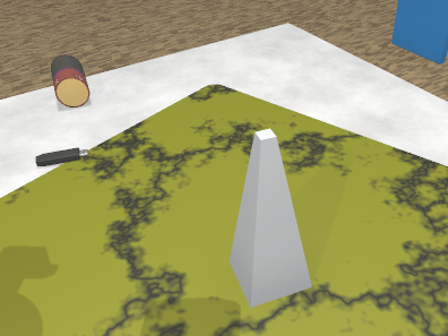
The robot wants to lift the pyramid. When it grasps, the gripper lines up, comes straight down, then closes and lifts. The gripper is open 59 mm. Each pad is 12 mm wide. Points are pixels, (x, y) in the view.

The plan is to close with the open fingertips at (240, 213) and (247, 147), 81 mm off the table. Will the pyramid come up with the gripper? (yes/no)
no
